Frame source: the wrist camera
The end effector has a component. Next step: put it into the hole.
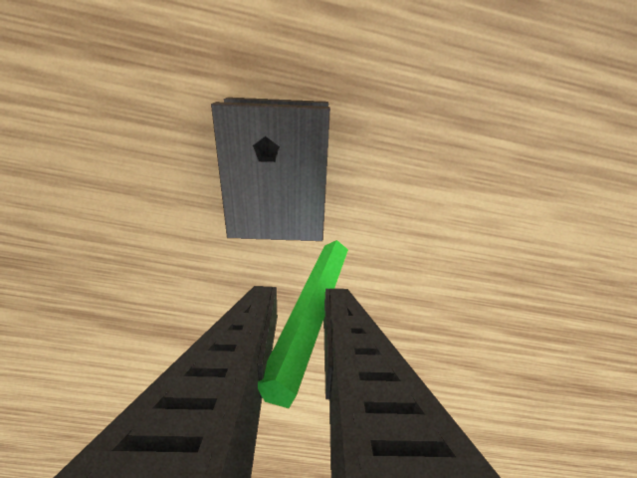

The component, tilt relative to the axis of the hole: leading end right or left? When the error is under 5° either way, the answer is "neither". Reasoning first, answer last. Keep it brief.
Leading end at (336, 250)
50 mm back along its center line: (278, 388)
If it were straight, that would be at (350, 397)
The difference has a component of 71.3 px left
At about 5.52 px/mm, that's 71.3 / 5.52 = 12.9 mm
Its rear end leans asin(12.9 / 50) = 15° that way, so its leading end points right
Answer: Right

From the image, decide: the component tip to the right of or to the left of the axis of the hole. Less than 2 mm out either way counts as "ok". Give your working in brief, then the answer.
Leading end at (336, 250), hole at (266, 150)
Gap along the axis ≈ 12.4 mm
Pushed straight in, it lands at (334, 232)
Its miss has a component of 76.7 px right
Scale that way ≈ 3.04 px/mm
Offset = 76.7 / 3.04 = 25.2 mm
Answer: Right

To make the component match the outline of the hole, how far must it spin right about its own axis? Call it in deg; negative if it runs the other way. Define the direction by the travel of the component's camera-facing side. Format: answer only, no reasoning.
0

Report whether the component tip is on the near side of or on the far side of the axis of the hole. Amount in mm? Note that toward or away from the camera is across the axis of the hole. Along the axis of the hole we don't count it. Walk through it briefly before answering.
Leading end at (336, 250), hole at (266, 150)
Gap along the axis ≈ 12.4 mm
Pushed straight in, it lands at (334, 232)
Its miss has a component of 72.3 px to the far side
Scale that way ≈ 2.86 px/mm
Offset = 72.3 / 2.86 = 25.3 mm
Answer: 25.3 mm to the far side
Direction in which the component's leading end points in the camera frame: [0.26, -0.47, 0.84]
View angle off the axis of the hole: 16°
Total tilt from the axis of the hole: 15°
